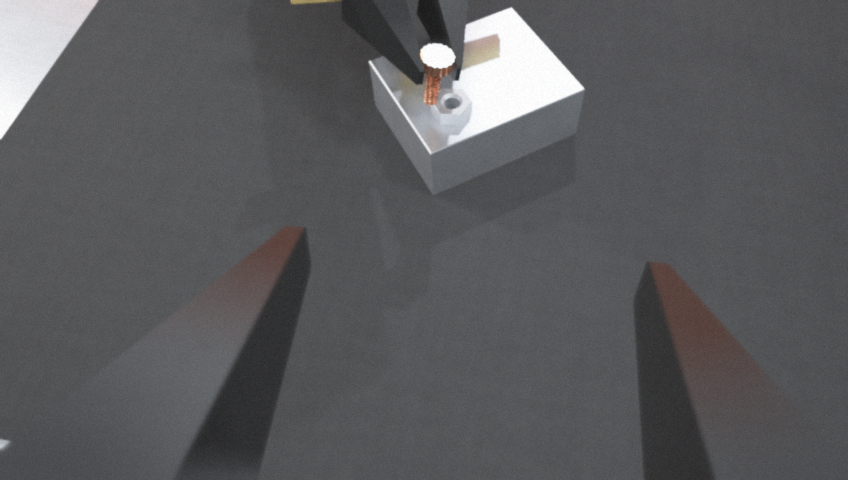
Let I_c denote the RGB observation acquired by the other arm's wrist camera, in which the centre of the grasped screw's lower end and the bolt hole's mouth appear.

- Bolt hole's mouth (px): [451, 101]
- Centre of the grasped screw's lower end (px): [430, 101]
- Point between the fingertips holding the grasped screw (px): [439, 76]
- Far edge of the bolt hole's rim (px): [451, 95]
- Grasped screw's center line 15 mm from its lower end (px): [434, 75]
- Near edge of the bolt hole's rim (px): [451, 107]
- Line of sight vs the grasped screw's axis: 46°
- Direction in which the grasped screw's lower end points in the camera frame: [-0.12, 0.56, 0.82]
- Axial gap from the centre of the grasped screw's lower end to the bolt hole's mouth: 4 mm
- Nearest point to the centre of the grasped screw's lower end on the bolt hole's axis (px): [451, 95]
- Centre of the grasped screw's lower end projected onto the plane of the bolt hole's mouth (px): [430, 106]
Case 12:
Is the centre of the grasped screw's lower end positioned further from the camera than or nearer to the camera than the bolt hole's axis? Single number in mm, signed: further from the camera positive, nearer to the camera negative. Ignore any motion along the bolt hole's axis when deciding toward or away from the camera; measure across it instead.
-3
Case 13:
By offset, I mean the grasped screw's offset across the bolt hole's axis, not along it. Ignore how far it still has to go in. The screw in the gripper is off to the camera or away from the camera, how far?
To the camera, 3 mm.
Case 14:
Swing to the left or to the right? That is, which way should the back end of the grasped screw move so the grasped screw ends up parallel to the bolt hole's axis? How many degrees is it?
9° left
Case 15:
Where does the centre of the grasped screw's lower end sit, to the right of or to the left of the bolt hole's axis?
Left
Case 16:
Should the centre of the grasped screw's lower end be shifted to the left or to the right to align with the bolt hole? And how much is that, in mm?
9 mm right
